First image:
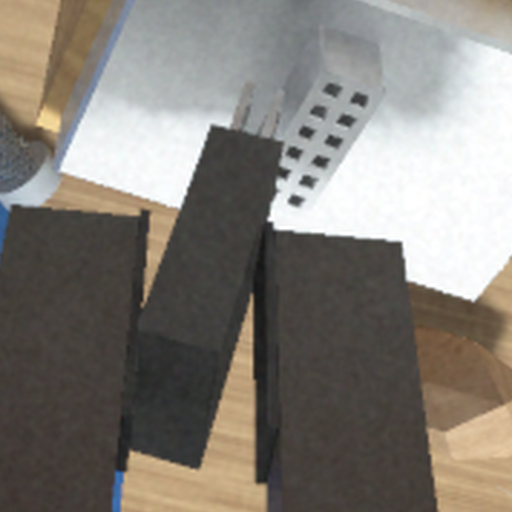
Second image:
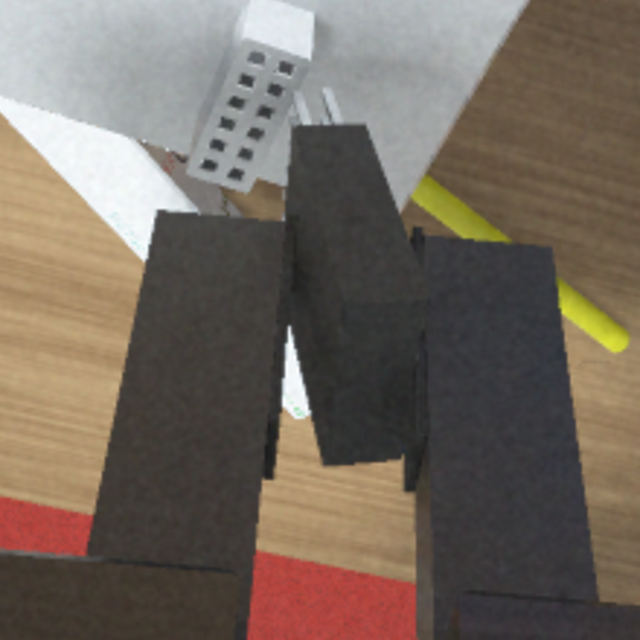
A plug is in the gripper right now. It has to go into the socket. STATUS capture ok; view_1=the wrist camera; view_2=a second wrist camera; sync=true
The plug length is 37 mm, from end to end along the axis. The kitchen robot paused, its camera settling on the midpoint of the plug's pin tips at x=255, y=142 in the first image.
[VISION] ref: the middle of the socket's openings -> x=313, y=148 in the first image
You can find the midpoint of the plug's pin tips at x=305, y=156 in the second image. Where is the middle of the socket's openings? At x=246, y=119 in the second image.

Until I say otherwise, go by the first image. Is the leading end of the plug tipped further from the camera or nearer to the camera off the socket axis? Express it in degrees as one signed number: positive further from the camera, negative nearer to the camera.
-3.5
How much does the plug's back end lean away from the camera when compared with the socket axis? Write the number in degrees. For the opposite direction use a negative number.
3.5
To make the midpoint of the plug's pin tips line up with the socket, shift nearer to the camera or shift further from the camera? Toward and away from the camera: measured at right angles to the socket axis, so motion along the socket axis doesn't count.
further
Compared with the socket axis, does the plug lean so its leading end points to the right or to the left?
right
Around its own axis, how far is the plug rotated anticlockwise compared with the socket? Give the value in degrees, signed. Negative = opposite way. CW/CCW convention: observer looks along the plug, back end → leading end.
16.2
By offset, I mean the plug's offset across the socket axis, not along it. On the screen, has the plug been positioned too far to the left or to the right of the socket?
It has been positioned too far to the left.
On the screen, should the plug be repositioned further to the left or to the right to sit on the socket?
It should be repositioned further to the right.
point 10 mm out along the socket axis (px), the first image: x=317, y=205
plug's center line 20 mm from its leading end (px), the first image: x=213, y=271
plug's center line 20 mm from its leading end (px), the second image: x=339, y=268
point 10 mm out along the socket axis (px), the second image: x=238, y=176
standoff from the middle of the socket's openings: 0.0028 m
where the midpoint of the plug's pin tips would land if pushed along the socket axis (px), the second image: x=306, y=140
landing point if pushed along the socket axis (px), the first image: x=255, y=127
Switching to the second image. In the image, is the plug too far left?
No
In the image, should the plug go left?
Yes
